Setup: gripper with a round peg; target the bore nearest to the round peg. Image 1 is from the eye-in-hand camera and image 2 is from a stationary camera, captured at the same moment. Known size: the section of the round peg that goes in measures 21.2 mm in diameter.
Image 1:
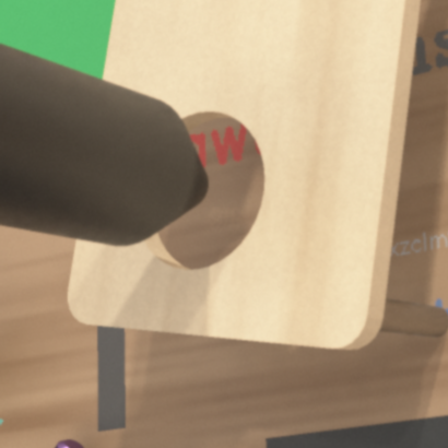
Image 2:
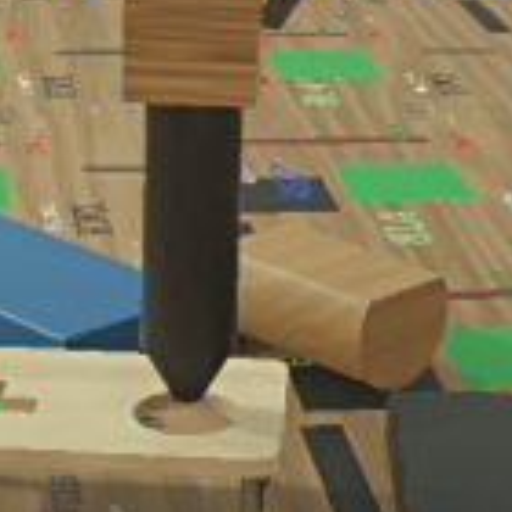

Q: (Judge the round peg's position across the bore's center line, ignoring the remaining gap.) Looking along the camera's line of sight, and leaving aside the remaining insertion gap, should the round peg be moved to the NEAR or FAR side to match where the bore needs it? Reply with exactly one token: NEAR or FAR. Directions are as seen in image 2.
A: NEAR
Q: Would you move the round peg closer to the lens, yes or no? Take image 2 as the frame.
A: Yes
